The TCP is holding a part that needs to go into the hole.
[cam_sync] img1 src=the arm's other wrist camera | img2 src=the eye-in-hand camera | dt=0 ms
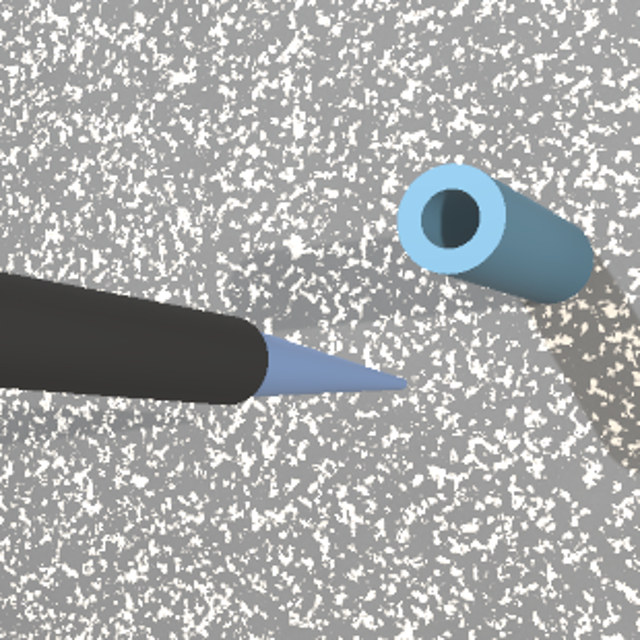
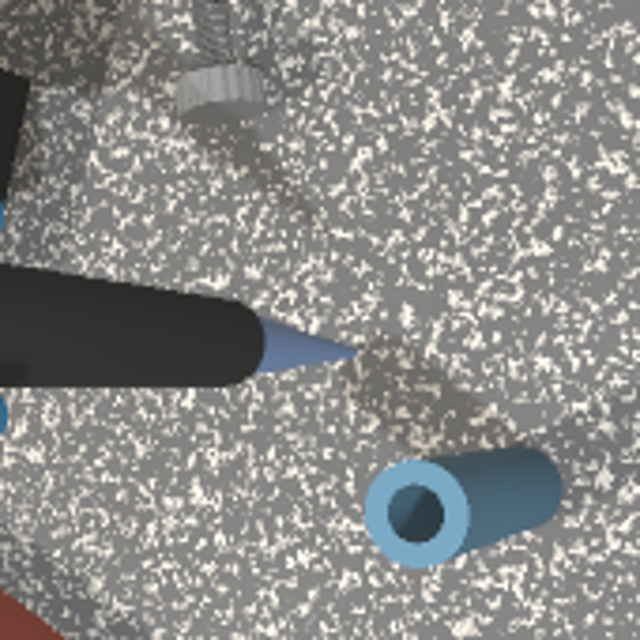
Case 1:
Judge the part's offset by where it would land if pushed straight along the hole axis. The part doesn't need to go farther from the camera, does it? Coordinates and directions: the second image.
No, it doesn't.
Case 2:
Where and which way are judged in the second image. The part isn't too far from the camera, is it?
Yes, it is.
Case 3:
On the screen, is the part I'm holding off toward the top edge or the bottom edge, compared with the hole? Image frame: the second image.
top
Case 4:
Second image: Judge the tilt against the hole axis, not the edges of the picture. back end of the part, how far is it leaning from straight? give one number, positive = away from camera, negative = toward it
-4°
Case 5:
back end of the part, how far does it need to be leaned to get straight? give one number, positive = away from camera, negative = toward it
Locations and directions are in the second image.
+4°
